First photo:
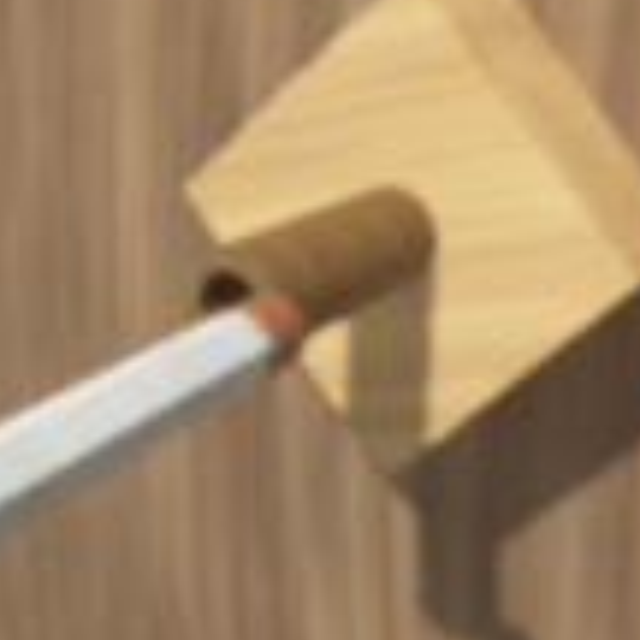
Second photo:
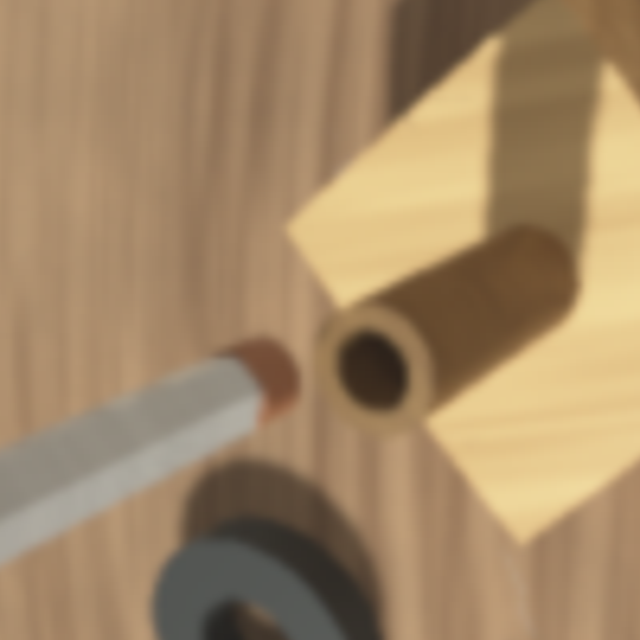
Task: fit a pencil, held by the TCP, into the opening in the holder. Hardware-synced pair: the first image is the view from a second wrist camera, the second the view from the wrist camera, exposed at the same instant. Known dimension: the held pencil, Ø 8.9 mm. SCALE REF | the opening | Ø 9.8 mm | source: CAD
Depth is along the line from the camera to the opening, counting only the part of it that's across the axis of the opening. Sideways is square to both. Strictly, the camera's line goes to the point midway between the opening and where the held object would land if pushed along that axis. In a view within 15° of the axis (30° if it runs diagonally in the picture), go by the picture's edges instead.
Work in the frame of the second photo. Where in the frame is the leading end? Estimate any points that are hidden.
x=273, y=373

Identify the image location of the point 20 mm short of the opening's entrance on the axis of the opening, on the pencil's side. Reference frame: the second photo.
x=277, y=426

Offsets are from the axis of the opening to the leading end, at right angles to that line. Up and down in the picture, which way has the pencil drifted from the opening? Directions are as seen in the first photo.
Down

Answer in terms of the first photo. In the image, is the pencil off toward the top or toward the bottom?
Bottom

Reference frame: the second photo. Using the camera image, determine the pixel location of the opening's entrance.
x=372, y=371

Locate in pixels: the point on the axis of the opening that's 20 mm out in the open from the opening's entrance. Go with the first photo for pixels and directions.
x=134, y=352

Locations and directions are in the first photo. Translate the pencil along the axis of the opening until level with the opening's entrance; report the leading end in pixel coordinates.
x=298, y=316

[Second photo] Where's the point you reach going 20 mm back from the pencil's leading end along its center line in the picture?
x=167, y=424

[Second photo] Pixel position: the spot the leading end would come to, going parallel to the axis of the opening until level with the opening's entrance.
x=294, y=362

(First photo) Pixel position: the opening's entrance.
x=229, y=309

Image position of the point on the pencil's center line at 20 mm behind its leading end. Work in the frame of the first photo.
x=184, y=379

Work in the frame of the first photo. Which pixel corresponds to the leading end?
x=278, y=326

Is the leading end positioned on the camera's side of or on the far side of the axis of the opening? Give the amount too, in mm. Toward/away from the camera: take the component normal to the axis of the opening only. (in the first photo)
9 mm to the camera's side

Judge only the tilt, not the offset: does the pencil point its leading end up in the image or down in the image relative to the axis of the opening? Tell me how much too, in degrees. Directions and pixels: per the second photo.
1 degree down
